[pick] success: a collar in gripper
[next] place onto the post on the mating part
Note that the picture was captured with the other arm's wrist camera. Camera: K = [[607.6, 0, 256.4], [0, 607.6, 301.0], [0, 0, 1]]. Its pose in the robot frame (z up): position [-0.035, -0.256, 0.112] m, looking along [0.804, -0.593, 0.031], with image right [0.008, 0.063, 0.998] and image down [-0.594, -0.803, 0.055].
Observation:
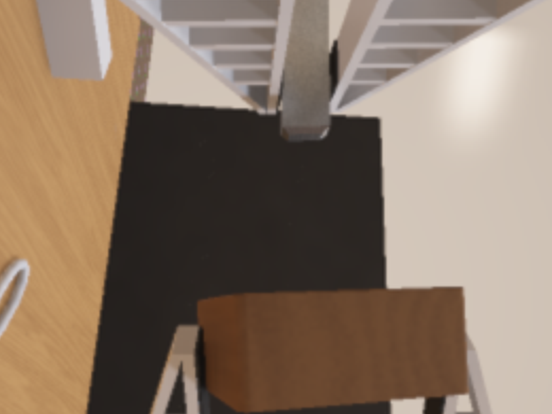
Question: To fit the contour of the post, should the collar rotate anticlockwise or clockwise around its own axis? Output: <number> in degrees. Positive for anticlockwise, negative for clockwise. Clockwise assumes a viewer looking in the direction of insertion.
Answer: 15
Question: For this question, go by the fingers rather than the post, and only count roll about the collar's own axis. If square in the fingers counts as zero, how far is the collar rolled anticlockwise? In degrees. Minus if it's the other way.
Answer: -15
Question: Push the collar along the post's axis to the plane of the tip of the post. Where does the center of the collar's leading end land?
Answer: (313, 102)
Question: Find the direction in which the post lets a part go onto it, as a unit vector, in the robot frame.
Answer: [0.54, 0.84, -0.07]
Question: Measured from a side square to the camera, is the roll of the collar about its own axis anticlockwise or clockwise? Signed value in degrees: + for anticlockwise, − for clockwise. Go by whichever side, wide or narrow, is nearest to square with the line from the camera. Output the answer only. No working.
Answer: -20
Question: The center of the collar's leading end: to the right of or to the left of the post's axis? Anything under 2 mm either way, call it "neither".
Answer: neither
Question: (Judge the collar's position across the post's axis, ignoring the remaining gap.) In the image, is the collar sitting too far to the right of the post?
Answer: Yes
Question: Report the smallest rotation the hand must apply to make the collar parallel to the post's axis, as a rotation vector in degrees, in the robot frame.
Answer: [1, 0, 5]
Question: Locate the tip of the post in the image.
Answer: (304, 137)
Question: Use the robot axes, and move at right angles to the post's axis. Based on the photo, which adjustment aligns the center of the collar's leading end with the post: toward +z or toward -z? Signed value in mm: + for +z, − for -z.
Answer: 1.6
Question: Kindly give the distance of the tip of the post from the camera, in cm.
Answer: 13.0 cm
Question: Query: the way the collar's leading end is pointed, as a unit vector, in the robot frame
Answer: [0.61, 0.79, -0.10]
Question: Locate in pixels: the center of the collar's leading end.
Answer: (315, 294)
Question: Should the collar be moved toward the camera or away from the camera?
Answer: away from the camera
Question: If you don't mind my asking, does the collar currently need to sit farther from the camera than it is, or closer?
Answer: farther
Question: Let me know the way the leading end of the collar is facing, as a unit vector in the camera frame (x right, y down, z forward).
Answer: [-0.04, -1.00, 0.02]
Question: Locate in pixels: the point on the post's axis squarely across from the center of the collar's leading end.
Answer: (306, 286)
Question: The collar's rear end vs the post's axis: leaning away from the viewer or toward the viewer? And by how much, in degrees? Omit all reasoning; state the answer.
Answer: 5° toward
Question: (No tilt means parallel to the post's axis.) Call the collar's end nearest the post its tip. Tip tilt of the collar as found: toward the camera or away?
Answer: As found, the tip is tilted 5° away from the camera.
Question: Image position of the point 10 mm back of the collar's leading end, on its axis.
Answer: (317, 355)
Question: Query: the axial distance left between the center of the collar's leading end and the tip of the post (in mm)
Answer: 30.6
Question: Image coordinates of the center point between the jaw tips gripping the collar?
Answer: (320, 337)
